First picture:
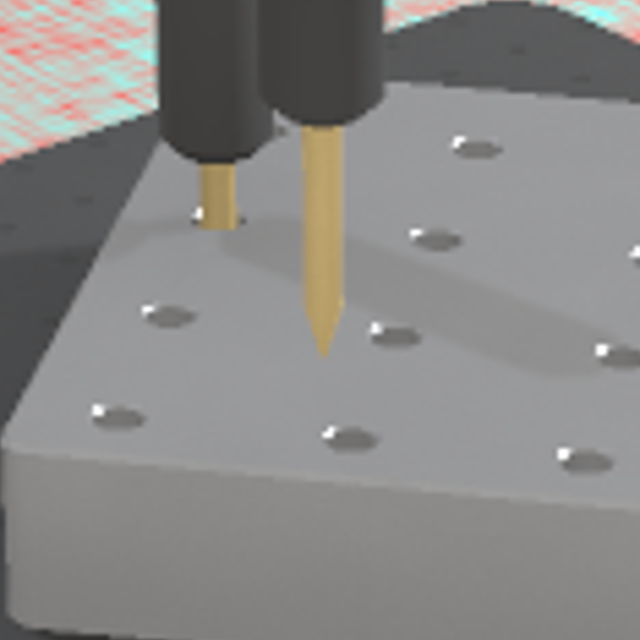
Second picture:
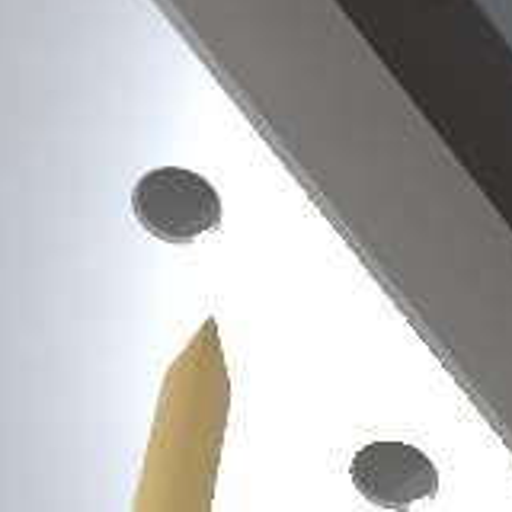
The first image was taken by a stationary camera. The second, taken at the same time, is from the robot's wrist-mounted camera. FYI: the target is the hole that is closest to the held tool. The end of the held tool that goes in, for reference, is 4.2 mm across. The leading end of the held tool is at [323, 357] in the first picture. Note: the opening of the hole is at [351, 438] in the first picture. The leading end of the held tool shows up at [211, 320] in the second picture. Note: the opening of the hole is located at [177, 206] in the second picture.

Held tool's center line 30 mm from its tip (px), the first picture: [322, 99]
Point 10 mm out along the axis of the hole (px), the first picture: [350, 354]
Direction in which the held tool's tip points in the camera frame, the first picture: [-0.05, 0.78, 0.62]
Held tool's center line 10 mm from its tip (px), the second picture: [187, 433]
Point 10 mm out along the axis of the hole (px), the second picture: [147, 304]
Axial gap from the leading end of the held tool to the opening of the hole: 11.2 mm
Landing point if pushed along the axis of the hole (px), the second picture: [239, 208]
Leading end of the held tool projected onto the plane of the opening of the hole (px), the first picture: [324, 452]
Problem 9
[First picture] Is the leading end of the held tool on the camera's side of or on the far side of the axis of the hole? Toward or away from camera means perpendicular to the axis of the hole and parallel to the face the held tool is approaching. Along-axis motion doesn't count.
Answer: Camera's side
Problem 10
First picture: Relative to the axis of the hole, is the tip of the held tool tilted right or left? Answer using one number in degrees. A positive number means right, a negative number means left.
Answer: 0
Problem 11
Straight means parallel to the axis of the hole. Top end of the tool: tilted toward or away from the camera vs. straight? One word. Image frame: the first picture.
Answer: toward
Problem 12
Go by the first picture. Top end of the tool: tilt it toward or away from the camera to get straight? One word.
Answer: away
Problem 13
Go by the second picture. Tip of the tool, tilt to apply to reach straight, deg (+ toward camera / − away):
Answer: 3°
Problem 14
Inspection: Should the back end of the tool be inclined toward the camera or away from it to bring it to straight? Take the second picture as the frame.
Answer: The back end should be inclined 3° away from the camera.
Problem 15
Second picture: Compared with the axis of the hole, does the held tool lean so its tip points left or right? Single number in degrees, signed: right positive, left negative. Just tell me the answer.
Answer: -1
